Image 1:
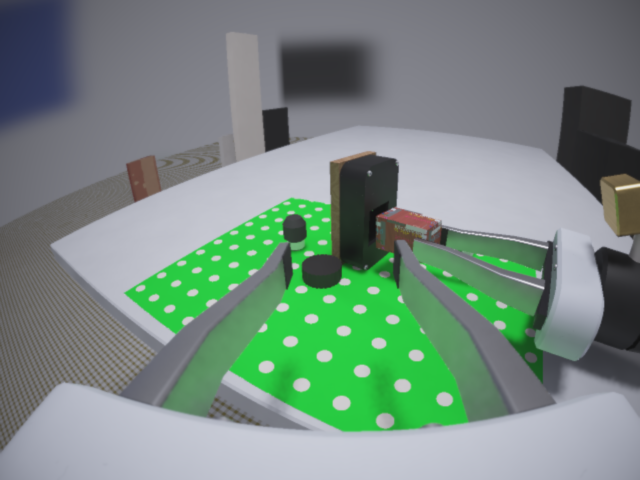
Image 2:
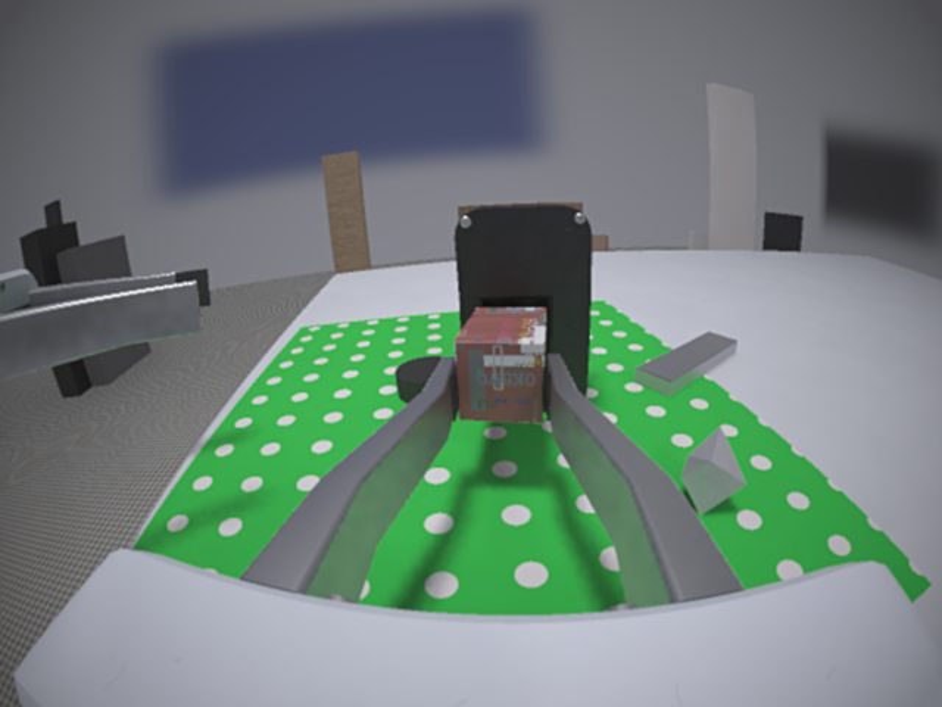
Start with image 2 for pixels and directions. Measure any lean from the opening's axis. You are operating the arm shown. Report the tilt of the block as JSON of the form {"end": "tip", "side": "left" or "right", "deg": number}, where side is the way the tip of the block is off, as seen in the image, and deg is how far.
{"end": "tip", "side": "right", "deg": 5}
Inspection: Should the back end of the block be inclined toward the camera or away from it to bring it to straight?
The back end should be inclined 3° away from the camera.
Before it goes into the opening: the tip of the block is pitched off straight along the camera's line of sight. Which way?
Away from the lens
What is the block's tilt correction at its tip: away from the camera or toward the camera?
The tip needs 3° toward the camera.
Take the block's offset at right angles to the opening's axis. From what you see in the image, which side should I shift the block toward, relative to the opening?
The right
